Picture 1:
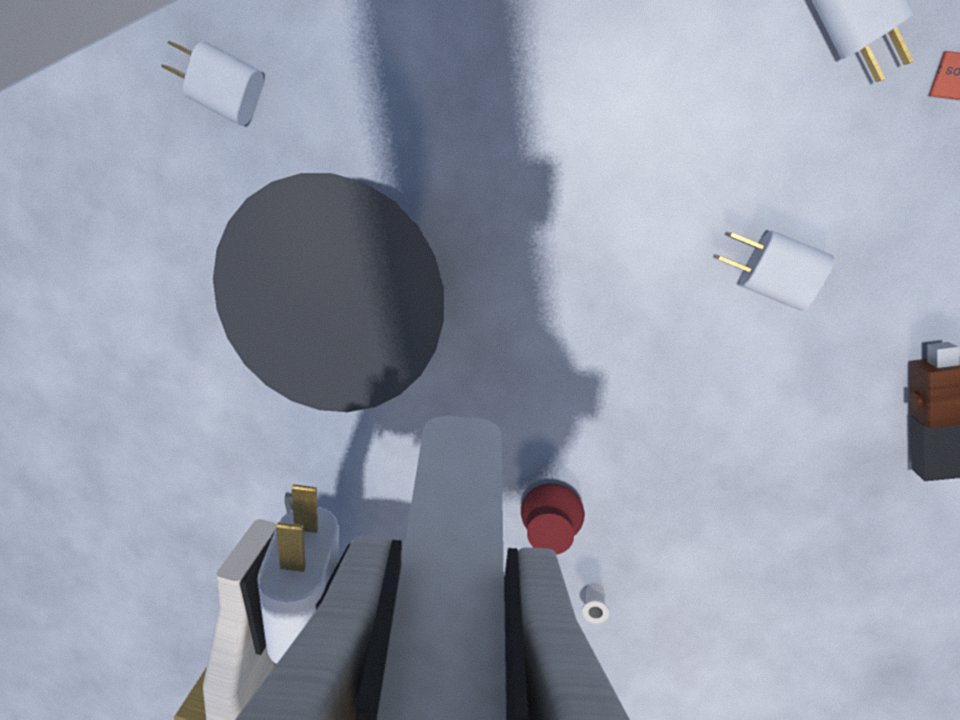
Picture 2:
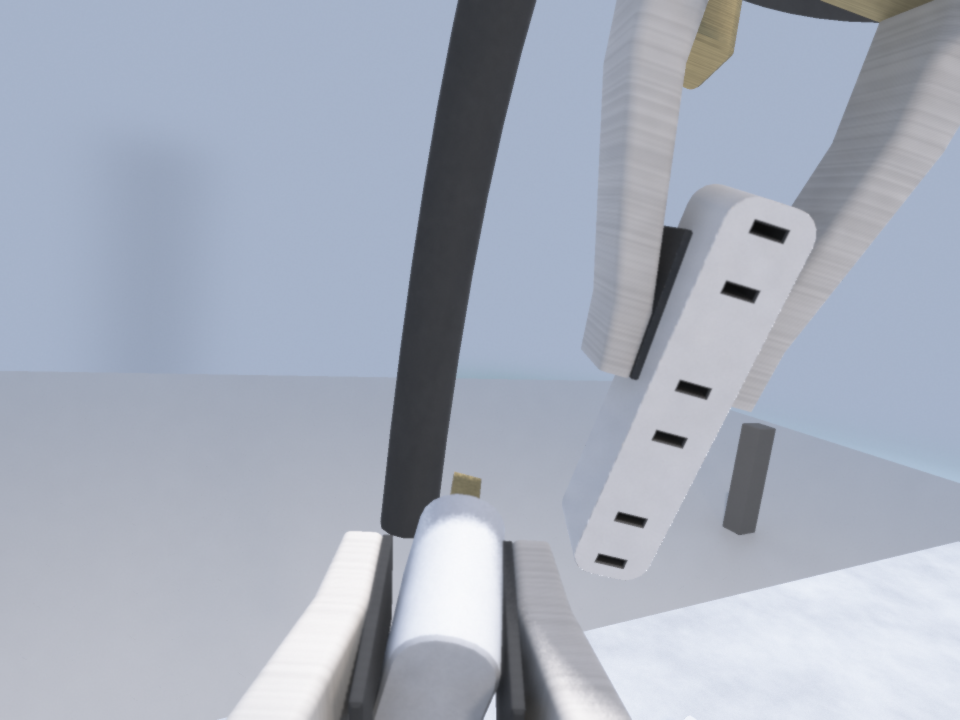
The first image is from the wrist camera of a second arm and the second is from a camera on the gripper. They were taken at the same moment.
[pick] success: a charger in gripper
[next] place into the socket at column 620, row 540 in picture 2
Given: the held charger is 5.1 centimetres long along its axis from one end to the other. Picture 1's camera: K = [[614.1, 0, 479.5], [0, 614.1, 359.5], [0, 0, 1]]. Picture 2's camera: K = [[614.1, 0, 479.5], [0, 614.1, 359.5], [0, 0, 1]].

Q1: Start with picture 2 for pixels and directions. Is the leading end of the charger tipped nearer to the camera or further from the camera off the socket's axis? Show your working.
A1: If it were straight, the charger would be seen about 35° from end-on
It's seen about 38° from end-on
Its rear end leans 38 - 35 = 3° further from the camera, so its leading end points nearer to the camera
Answer: nearer
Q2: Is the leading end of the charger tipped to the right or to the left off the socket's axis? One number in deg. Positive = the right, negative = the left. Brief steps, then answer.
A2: Leading end at (460, 498)
50 mm back along its center line: (432, 700)
If it were straight, that would be at (456, 690)
The difference has a component of 26.2 px to the left
At about 6.39 px/mm, that's 26.2 / 6.39 = 4.1 mm
Its rear end leans asin(4.1 / 50) = 5° that way, so its leading end points to the right
Answer: 5
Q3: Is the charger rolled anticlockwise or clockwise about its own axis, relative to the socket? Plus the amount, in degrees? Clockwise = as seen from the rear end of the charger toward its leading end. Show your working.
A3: Across its leading end, its midline runs from (446, 494) to (473, 501)
Matched to the socket, that would run from (447, 494) to (473, 502)
So it's rolled about 1° anticlockwise
Answer: 1° anticlockwise
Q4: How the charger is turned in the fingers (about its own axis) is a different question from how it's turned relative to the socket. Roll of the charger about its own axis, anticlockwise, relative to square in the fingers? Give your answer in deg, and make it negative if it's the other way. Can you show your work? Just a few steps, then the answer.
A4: Across its leading end, its midline runs from (446, 494) to (473, 501)
Square in the fingers, that would run from (446, 497) to (473, 499)
So it's rolled about 12° clockwise
Answer: -12
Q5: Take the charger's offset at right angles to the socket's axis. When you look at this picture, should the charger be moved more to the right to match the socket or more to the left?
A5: right
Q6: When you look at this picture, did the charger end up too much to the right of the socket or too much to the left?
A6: left
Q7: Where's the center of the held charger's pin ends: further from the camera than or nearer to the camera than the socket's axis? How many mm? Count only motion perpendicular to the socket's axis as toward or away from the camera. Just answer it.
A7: 20.1 mm nearer
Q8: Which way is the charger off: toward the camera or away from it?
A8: Toward the camera, 20.1 mm.
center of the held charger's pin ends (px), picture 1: (297, 505)
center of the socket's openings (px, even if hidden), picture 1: (456, 508)
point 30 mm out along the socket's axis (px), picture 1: (450, 585)
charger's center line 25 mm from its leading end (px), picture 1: (300, 565)
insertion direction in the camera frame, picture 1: [0.07, -0.85, -0.52]
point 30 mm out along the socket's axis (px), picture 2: (656, 641)
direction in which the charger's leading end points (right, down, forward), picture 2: [0.06, -0.43, 0.90]
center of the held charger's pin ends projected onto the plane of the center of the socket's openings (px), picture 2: (460, 496)
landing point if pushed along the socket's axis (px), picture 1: (296, 502)
